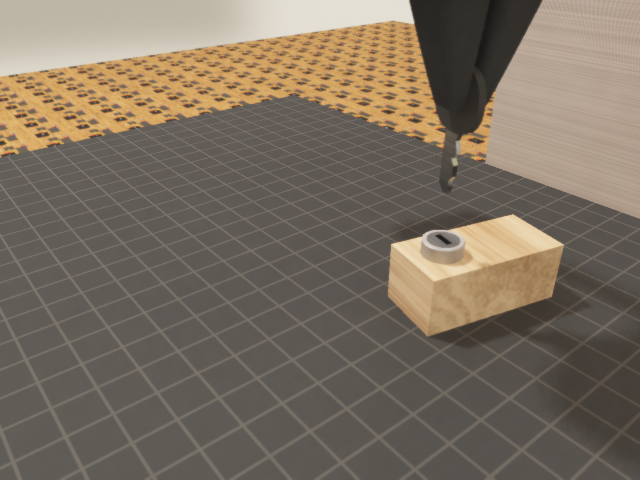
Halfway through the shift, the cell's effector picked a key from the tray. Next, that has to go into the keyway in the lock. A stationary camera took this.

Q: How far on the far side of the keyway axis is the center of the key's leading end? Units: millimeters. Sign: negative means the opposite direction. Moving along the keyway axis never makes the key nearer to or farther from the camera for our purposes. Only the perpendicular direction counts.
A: -3
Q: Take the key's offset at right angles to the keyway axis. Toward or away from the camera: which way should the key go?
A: Away from the camera
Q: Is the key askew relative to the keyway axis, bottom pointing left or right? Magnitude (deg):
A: 1.2 deg left
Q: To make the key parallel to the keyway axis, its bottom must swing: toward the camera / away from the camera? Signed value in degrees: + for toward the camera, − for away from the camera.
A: 1.3
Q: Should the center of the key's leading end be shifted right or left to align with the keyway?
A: right
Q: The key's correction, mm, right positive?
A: 1 mm
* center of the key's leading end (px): [446, 192]
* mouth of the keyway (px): [443, 239]
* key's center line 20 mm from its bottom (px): [452, 145]
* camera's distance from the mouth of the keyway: 25.0 cm
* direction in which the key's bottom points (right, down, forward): [-0.01, 0.86, 0.52]
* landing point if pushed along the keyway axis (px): [440, 242]
